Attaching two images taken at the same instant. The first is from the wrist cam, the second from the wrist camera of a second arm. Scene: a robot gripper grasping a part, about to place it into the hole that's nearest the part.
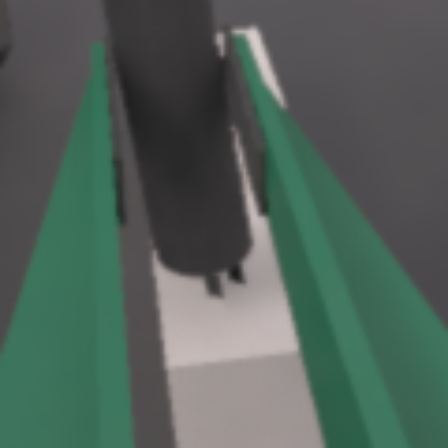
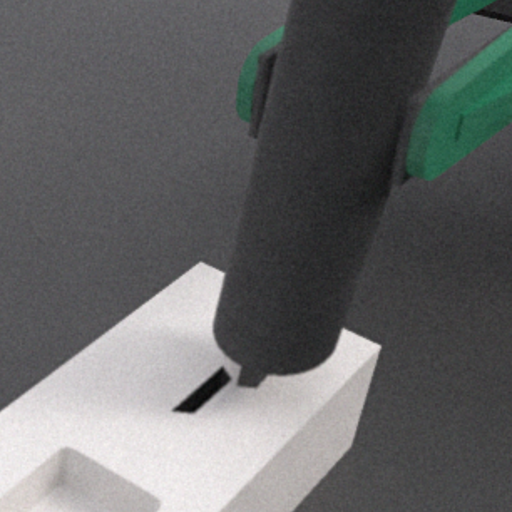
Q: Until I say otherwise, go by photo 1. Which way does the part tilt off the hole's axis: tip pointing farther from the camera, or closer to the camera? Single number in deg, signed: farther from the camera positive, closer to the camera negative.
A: -1
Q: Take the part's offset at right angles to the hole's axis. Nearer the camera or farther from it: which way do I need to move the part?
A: Farther from it.
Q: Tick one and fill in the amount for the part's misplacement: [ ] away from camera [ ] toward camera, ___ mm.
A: Toward camera, 8 mm
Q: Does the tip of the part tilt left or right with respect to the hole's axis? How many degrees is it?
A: Right, 4°
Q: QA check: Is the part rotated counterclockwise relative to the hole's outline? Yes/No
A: Yes
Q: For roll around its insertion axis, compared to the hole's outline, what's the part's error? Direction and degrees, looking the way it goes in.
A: Counterclockwise 4°
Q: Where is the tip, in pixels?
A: (210, 280)
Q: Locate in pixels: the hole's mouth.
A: (233, 265)
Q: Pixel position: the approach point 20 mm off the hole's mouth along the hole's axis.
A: (223, 162)
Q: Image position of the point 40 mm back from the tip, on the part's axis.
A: (168, 62)
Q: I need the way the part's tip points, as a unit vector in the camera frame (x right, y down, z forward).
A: [0.19, 0.90, 0.39]
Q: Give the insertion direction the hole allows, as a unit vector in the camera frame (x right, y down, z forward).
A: [0.13, 0.91, 0.41]
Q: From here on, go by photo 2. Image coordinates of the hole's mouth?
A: (205, 392)
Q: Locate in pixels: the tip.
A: (264, 367)
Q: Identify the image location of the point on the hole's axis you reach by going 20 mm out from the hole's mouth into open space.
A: (227, 270)
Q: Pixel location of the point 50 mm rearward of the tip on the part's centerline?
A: (365, 23)
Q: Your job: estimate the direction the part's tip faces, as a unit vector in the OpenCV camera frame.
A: [-0.11, 0.72, 0.69]
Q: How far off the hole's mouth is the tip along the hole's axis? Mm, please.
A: 2 mm
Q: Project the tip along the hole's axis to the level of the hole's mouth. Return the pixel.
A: (261, 380)
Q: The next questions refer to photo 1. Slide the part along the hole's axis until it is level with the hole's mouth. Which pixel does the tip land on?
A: (212, 292)
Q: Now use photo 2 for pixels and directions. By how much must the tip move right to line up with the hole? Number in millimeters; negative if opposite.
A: -7
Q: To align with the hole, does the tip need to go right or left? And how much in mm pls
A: Left, 7 mm
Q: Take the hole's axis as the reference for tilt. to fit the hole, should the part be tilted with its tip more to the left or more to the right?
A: right
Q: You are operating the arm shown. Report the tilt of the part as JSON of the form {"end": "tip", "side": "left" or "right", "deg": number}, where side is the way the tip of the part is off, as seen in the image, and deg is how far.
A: {"end": "tip", "side": "left", "deg": 3}
